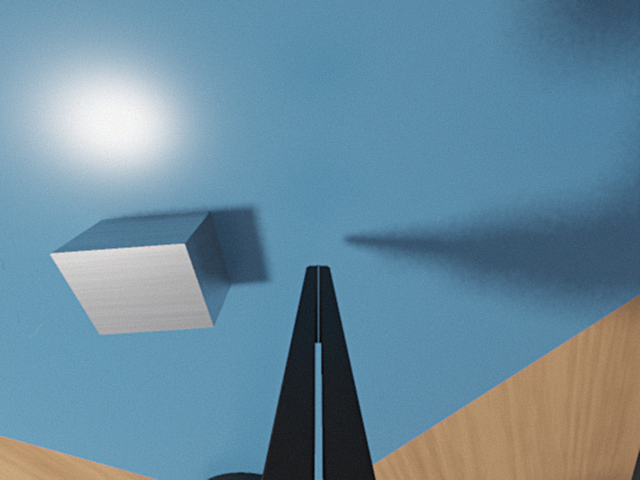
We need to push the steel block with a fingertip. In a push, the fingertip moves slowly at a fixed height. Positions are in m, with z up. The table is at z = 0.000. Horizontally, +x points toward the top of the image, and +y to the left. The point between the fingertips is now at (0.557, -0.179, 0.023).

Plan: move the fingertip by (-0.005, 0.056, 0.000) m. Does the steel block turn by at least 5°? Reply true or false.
false

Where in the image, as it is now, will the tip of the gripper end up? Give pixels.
(192, 277)

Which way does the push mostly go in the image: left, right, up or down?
left

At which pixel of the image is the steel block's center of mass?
(156, 271)

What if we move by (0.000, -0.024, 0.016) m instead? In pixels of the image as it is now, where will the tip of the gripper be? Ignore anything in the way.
(378, 290)

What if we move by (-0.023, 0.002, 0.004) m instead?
(314, 315)
